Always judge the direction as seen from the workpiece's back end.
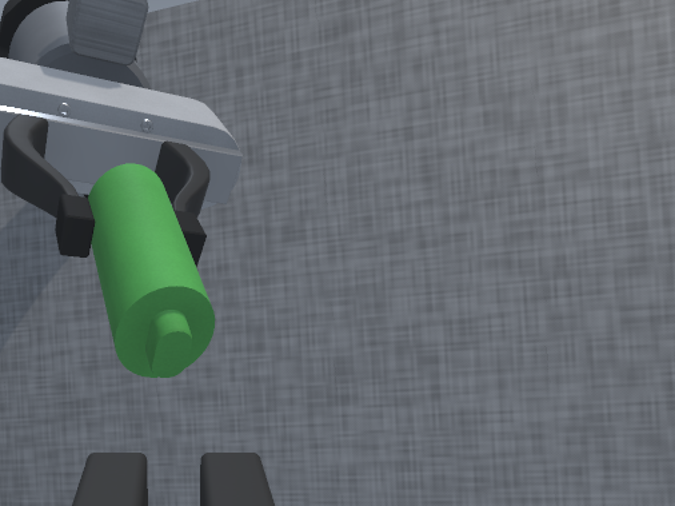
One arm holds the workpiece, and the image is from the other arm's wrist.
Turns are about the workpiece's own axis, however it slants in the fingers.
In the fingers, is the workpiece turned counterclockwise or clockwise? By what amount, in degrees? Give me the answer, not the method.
clockwise, 6°
